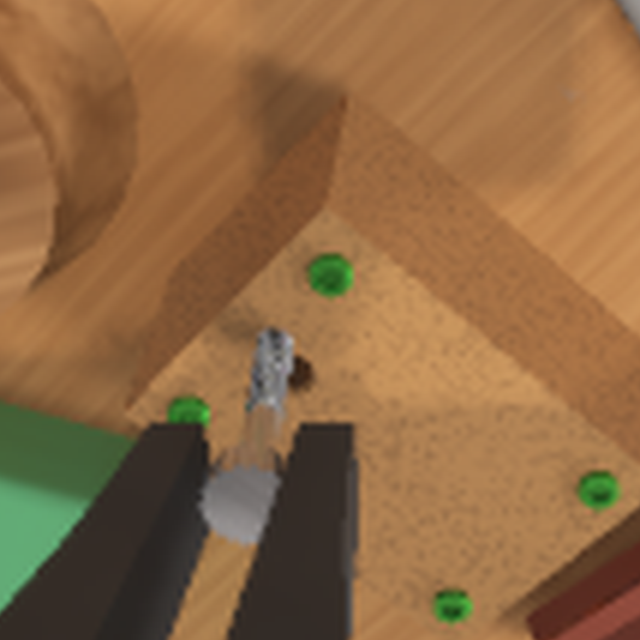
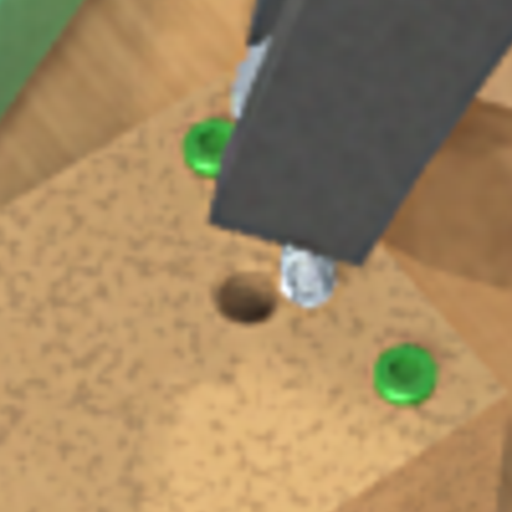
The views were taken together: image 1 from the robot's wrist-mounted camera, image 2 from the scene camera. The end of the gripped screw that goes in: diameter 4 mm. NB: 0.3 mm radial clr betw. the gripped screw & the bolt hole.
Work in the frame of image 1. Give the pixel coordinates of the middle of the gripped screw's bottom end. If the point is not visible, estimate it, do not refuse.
(275, 342)

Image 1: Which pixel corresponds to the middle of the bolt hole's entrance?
(290, 375)

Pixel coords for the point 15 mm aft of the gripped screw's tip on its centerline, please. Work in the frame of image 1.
(262, 422)

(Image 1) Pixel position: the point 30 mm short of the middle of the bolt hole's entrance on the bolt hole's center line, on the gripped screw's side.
(257, 551)

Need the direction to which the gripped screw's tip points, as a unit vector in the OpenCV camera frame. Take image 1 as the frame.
[-0.03, -0.60, 0.80]

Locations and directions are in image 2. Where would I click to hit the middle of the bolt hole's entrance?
(248, 292)

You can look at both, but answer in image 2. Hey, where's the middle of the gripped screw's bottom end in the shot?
(308, 285)

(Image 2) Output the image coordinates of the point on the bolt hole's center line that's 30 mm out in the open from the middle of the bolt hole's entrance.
(237, 73)

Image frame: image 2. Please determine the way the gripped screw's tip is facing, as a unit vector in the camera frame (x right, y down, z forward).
[-0.01, 0.44, 0.90]

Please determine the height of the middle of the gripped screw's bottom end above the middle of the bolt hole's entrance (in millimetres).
0.2

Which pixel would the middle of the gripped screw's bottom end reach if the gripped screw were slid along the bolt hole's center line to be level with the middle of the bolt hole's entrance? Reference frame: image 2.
(308, 286)

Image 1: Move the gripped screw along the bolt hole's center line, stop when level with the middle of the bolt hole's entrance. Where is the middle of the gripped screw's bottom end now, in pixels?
(275, 341)

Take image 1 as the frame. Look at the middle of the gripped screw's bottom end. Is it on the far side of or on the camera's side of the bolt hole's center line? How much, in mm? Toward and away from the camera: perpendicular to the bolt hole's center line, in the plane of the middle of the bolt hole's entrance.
4.0 mm to the camera's side

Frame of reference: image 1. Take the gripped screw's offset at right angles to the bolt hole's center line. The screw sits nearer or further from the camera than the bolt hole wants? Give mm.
Nearer, 4.0 mm.

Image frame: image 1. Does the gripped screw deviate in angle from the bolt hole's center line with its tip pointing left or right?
Left

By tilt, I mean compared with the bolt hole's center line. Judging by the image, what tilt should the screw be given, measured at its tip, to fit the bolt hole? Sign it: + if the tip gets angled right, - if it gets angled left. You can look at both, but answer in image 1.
2°

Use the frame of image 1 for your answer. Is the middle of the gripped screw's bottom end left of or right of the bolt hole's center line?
Left

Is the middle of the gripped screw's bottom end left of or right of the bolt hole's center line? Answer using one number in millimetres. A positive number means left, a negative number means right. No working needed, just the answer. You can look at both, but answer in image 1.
+2.3
